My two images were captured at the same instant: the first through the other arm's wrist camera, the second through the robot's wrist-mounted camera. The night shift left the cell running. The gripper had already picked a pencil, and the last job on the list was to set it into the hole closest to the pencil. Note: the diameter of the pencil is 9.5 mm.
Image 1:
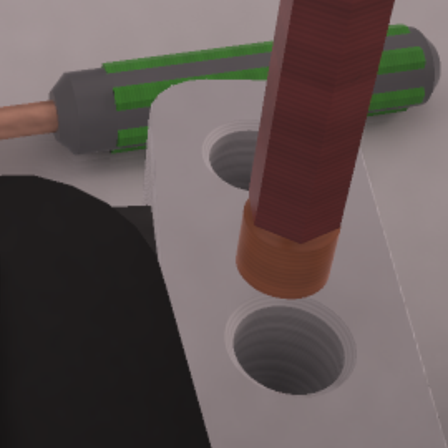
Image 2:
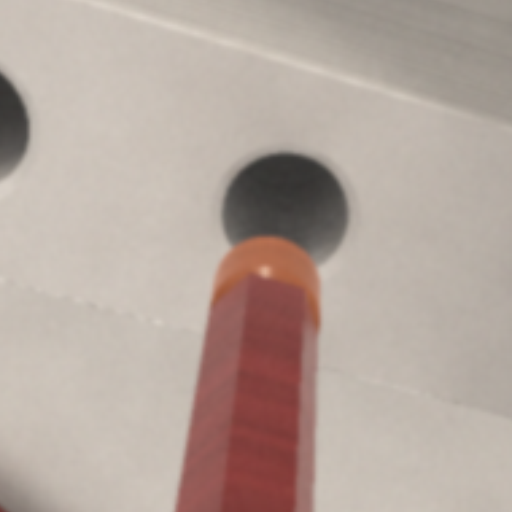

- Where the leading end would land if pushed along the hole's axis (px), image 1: (267, 335)

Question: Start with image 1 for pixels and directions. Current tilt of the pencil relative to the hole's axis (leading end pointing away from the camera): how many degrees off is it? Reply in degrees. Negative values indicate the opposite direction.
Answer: -2

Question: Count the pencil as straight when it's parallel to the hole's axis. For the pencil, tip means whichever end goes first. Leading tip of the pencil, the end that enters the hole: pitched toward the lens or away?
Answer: Toward the lens
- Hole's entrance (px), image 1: (289, 342)
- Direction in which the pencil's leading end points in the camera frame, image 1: [0.00, 0.79, 0.62]
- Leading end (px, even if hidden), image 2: (267, 284)
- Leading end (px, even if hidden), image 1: (281, 271)
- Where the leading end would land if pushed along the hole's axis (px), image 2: (269, 240)
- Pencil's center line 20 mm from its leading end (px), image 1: (311, 120)
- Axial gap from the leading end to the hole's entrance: 10.5 mm

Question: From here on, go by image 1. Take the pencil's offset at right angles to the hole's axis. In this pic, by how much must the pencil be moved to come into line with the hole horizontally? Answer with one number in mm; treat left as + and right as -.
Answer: -2.4 mm

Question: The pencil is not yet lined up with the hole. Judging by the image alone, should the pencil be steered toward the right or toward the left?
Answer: Toward the right
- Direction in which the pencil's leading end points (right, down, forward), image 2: [0.03, -0.58, 0.81]
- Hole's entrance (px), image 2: (285, 220)
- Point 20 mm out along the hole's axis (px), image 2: (284, 308)
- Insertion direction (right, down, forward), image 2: [0.01, -0.59, 0.80]
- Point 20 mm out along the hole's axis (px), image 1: (319, 212)
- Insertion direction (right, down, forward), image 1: [0.01, 0.77, 0.64]
